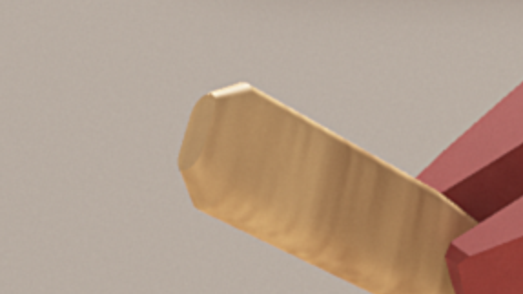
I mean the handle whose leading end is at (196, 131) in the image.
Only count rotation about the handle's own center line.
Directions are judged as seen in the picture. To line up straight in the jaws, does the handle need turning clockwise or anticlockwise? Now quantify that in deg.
30° clockwise
